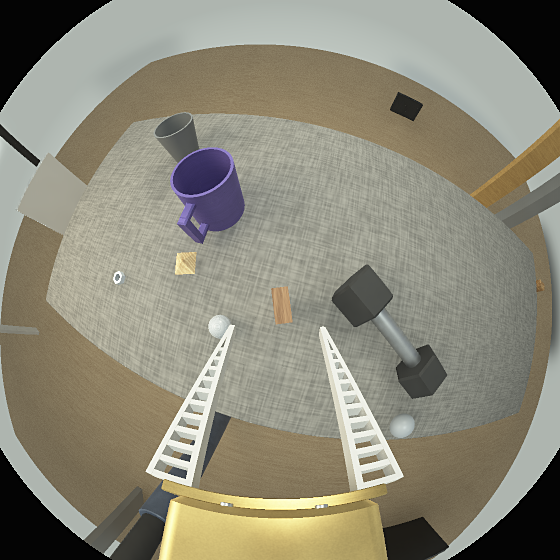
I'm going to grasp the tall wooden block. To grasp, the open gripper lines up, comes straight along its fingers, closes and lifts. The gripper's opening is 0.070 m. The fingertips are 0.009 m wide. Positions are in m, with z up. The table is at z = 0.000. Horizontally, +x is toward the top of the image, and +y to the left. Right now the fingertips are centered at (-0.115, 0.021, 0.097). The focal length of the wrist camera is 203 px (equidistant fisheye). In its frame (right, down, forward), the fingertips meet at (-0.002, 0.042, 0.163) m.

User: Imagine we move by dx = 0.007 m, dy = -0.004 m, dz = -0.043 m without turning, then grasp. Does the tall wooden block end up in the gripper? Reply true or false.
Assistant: true

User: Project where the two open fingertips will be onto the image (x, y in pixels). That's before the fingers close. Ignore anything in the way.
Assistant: (247, 320) and (314, 321)
